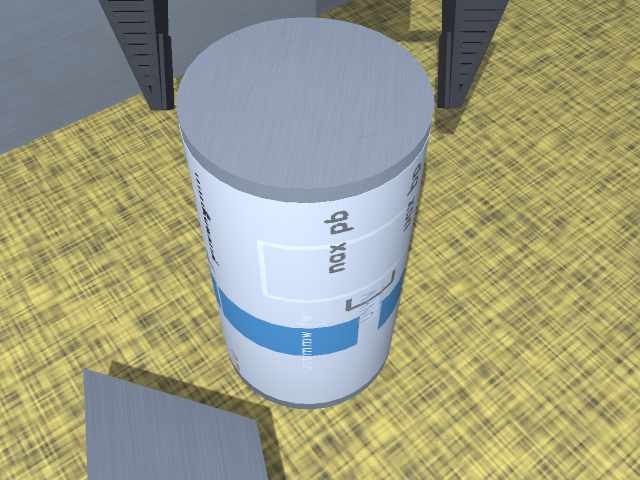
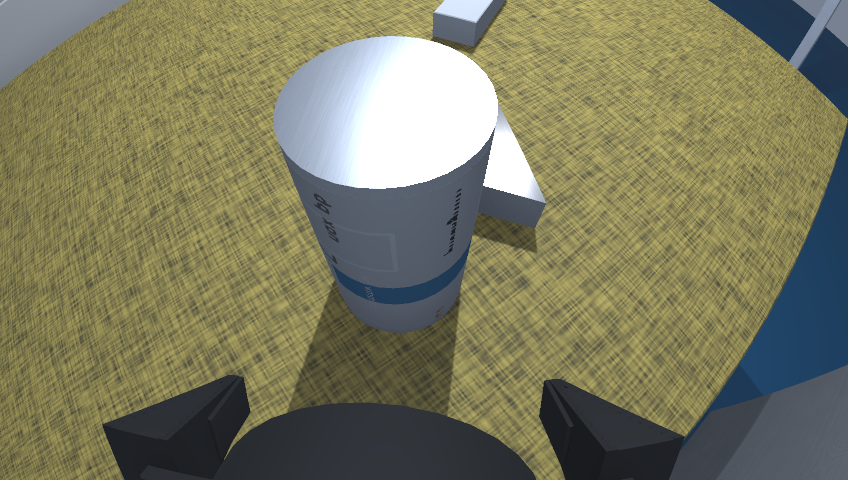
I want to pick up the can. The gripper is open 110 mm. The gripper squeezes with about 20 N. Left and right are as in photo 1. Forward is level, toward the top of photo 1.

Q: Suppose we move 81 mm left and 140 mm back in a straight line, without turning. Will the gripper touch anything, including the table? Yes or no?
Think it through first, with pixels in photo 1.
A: Path of the gripper's tip: (306, 108) to (13, 442)
Height above the table: 51 mm to 51 mm
After 57 mm, a finger hits the can at (380, 200).
Answer: Yes
